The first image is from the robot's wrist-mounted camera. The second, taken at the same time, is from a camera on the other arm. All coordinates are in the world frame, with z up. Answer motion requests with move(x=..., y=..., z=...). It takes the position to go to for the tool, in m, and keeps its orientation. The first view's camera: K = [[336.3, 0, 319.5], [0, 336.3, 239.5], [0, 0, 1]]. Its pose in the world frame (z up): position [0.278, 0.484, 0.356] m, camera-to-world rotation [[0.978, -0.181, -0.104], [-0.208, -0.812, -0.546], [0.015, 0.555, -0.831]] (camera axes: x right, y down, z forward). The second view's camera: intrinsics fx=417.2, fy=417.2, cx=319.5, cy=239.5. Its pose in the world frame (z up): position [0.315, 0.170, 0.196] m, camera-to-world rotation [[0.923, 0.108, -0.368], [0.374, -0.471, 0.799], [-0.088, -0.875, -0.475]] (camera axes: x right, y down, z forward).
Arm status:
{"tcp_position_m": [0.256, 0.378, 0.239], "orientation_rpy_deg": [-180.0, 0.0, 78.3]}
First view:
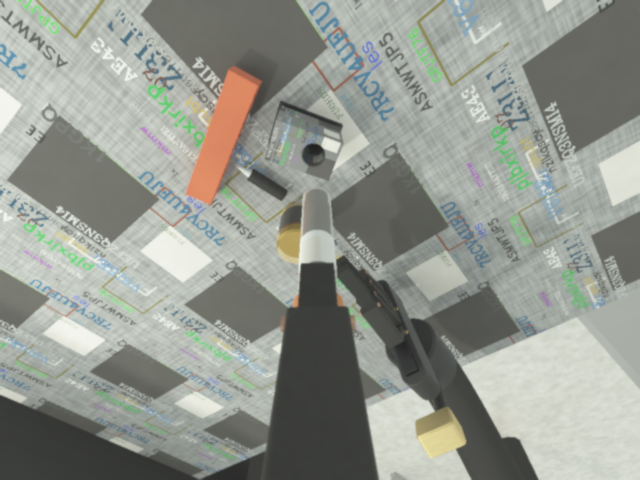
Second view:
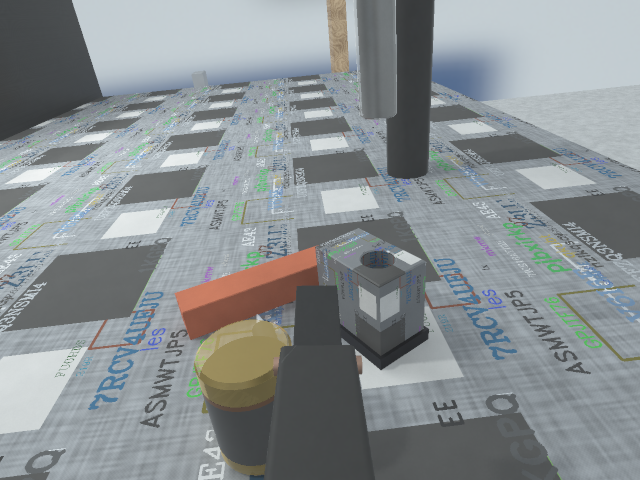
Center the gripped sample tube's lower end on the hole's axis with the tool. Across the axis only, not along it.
move(x=0.254, y=0.378, z=0.239)

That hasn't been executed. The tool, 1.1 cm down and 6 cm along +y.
move(x=0.256, y=0.438, z=0.228)
